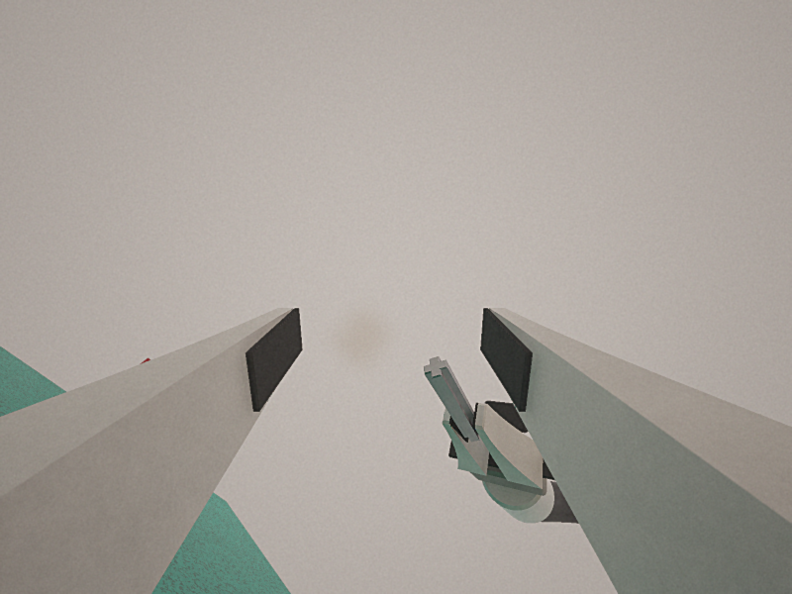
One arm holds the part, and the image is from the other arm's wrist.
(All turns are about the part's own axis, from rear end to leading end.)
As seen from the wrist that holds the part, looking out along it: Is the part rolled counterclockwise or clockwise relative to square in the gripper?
Clockwise

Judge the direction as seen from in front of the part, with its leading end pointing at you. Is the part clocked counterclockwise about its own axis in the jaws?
Yes

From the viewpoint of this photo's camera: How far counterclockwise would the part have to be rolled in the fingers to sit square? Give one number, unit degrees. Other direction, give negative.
-22

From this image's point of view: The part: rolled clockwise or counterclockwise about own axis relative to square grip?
Counterclockwise
